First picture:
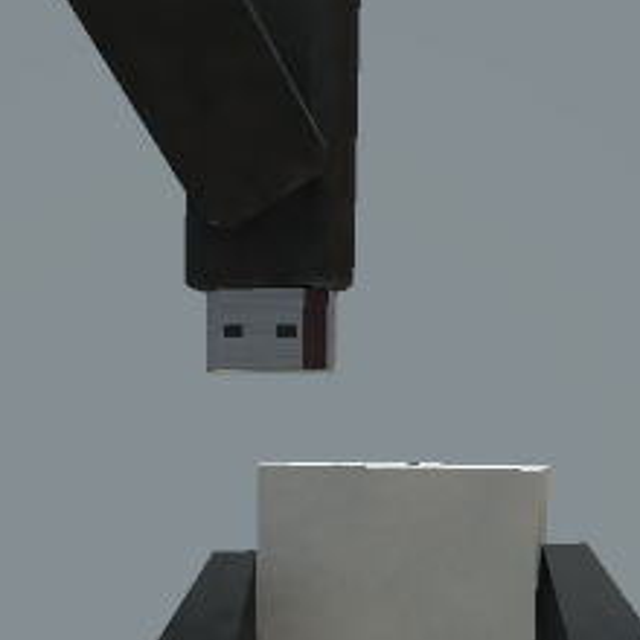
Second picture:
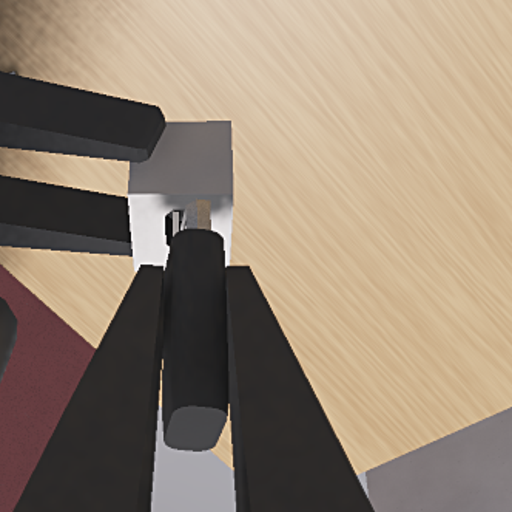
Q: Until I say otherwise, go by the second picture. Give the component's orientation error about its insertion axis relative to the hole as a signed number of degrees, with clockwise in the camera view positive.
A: 10°
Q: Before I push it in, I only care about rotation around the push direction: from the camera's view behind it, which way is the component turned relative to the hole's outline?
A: Clockwise
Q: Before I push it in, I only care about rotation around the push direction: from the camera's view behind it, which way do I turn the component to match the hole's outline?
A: Counterclockwise
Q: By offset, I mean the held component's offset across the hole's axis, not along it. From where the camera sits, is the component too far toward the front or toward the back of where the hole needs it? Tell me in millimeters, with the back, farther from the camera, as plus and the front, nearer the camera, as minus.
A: -14.5 mm
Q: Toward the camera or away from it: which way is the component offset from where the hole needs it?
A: Toward
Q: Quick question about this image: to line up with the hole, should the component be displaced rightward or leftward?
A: It should be displaced leftward.
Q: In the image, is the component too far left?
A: No
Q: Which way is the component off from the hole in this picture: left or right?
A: right
